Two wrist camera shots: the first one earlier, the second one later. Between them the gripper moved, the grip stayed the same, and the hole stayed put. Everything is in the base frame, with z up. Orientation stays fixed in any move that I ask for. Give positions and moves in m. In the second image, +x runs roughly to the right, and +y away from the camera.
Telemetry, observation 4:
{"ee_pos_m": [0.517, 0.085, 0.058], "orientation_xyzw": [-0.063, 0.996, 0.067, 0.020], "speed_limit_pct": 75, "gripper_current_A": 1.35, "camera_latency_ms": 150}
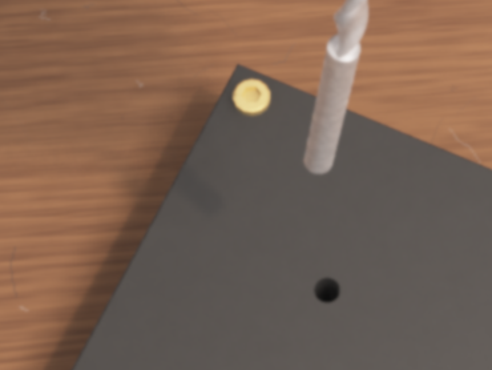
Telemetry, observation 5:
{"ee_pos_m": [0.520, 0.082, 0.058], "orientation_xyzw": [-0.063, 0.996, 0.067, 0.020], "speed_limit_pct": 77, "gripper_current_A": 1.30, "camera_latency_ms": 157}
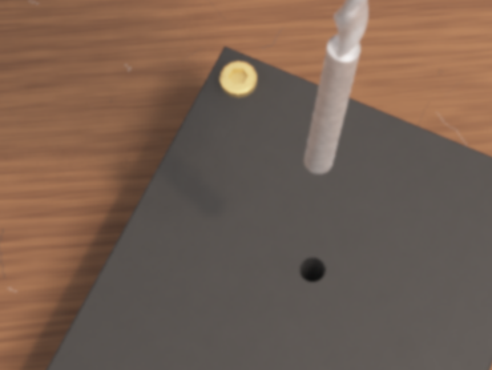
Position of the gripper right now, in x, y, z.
[0.520, 0.082, 0.058]
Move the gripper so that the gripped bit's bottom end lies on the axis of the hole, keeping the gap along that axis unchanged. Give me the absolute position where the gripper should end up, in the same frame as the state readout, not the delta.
[0.520, 0.080, 0.058]
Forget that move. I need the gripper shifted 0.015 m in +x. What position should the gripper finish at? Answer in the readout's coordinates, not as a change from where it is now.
[0.535, 0.082, 0.058]
